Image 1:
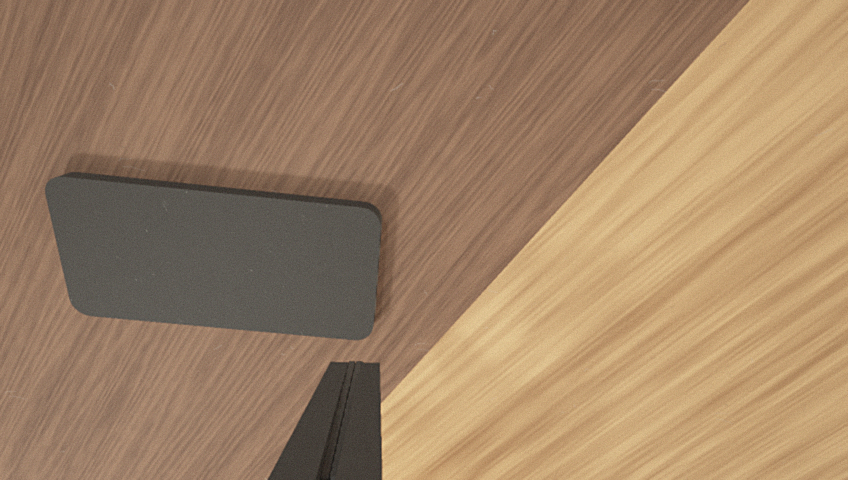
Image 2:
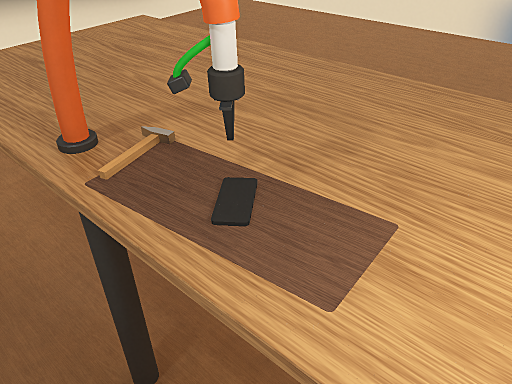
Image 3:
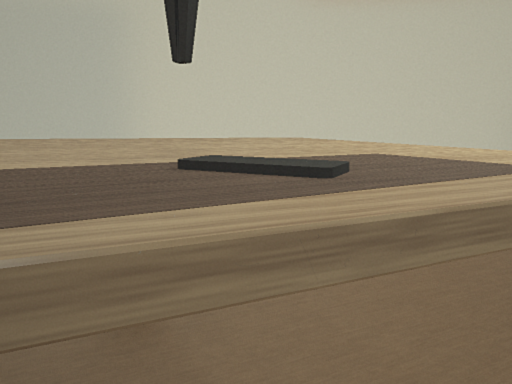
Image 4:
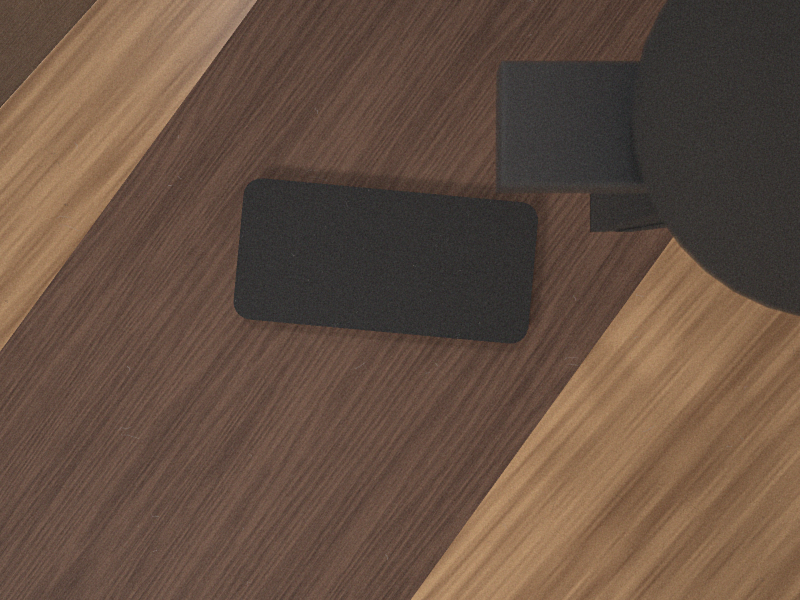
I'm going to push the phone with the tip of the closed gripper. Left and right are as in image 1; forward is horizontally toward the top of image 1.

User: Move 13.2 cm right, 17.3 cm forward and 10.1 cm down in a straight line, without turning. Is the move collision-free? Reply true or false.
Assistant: false
